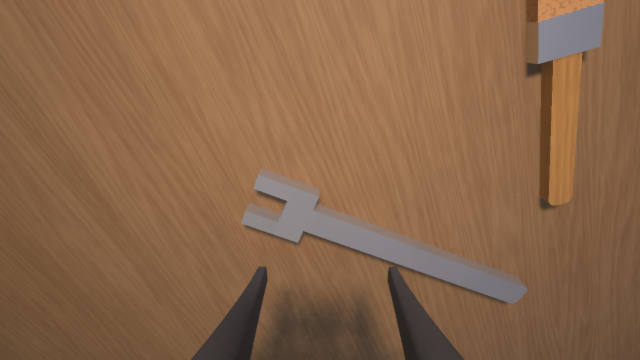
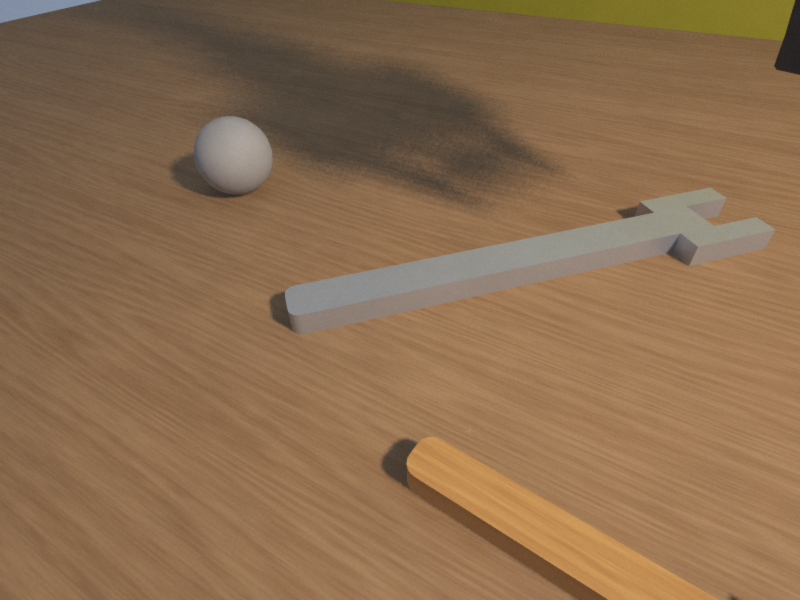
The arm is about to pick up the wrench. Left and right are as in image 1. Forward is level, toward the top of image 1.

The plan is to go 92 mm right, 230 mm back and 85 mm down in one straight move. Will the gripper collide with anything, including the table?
No
